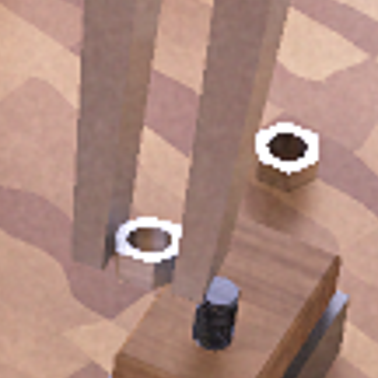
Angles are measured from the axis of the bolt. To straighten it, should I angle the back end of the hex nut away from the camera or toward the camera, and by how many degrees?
Toward the camera, 7.6 degrees
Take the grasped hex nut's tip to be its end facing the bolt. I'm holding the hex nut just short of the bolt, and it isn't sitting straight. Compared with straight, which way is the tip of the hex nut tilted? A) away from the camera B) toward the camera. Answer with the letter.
B
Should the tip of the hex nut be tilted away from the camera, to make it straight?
Yes
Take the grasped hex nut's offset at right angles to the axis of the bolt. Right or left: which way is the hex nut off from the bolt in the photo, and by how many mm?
Left, 13.8 mm
